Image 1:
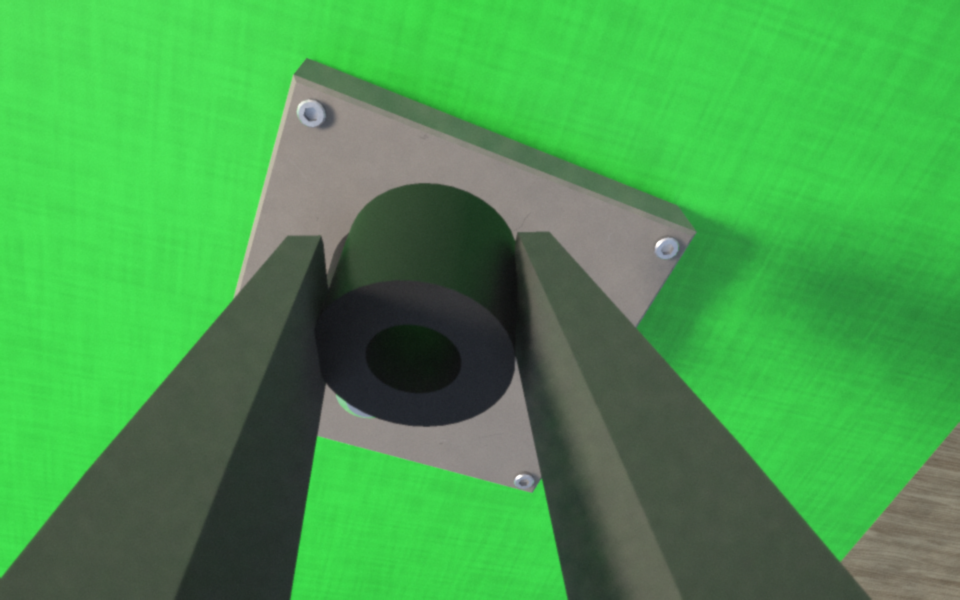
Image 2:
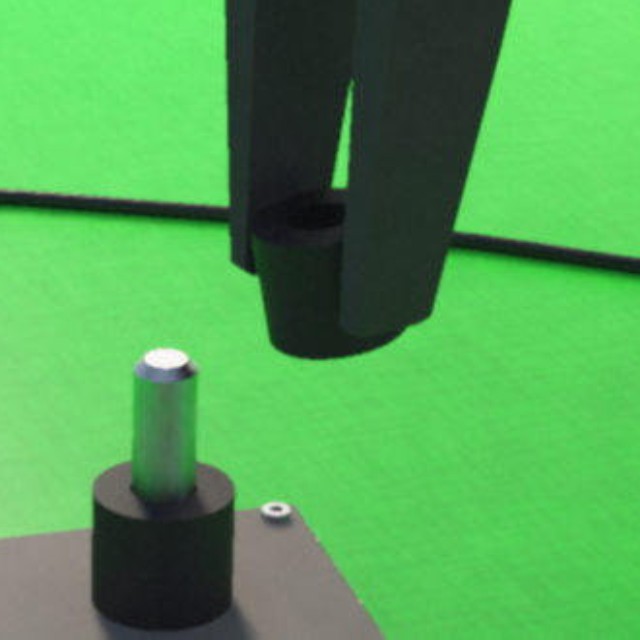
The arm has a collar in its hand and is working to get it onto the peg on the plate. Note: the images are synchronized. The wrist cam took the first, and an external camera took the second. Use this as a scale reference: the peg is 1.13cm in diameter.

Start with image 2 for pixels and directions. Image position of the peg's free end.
[166, 358]
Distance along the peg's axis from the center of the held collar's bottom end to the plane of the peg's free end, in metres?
0.002 m
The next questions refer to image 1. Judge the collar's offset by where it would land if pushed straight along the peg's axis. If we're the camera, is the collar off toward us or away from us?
toward us
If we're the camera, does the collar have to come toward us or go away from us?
away from us
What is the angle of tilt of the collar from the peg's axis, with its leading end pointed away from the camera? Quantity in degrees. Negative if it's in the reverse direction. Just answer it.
-9
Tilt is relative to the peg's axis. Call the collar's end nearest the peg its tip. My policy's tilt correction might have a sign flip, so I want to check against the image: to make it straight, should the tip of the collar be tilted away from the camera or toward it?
The tip should be tilted away from the camera.
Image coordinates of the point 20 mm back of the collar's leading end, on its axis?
[415, 350]
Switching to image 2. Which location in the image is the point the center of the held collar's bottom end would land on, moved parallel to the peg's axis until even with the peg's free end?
[339, 341]
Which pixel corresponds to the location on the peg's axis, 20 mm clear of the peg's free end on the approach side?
[168, 251]
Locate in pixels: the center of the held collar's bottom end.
[339, 329]
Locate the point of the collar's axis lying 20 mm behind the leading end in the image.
[323, 225]
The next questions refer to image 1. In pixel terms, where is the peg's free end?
[367, 401]
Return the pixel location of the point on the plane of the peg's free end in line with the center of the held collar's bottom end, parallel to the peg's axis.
[433, 249]
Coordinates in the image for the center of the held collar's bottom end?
[432, 256]
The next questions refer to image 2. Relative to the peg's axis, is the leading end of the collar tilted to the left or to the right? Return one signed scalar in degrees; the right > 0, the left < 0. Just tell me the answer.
10
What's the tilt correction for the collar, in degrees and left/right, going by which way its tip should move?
10° left
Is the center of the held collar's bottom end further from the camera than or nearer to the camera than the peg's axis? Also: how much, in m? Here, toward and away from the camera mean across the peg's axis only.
further, 0.009 m
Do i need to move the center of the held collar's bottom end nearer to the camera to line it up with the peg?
yes
